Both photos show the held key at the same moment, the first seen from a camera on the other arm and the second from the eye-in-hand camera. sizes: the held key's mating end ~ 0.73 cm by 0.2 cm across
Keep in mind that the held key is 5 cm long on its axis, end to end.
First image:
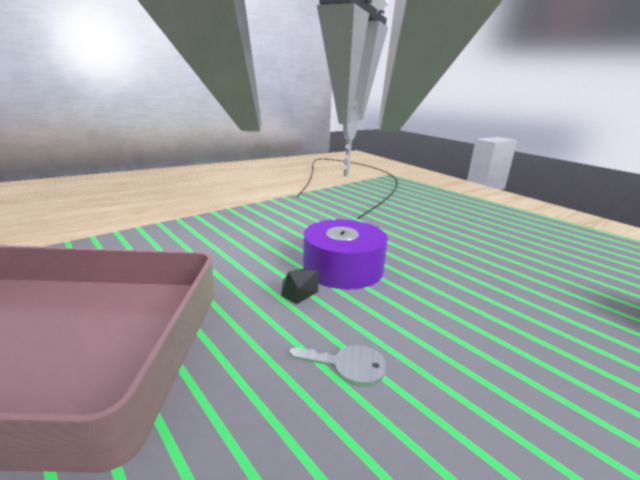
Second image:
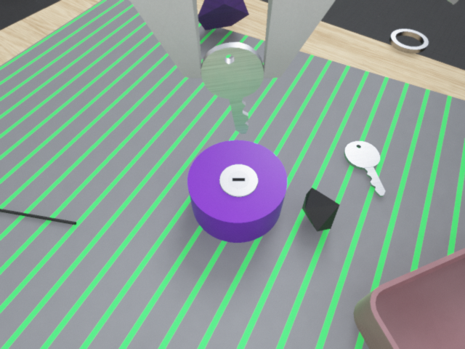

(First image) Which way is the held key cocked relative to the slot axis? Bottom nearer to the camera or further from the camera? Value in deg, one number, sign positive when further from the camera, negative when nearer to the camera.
-9
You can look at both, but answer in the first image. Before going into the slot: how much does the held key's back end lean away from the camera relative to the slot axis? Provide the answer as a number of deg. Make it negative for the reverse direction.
9
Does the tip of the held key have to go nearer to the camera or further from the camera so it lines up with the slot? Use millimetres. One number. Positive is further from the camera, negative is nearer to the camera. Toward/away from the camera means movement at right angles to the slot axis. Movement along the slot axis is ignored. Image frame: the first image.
1.8
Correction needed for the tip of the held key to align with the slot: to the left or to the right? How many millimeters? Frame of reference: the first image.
0.6 mm right
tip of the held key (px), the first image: [345, 176]
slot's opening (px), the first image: [342, 232]
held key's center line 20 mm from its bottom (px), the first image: [348, 146]
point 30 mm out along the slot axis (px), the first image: [345, 194]
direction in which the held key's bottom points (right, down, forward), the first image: [-0.08, 0.96, 0.27]
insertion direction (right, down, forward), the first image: [-0.04, 0.91, 0.41]
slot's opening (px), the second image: [238, 179]
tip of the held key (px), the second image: [243, 132]
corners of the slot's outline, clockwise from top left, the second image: [232, 177], [245, 177], [245, 181], [232, 181]
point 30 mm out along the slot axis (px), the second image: [239, 148]
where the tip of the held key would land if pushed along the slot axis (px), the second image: [241, 179]
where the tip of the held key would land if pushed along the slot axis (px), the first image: [341, 233]
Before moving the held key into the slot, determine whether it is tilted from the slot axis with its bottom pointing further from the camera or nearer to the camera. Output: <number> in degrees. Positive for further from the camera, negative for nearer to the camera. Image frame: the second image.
1
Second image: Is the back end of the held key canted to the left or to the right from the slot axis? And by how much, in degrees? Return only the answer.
9° left
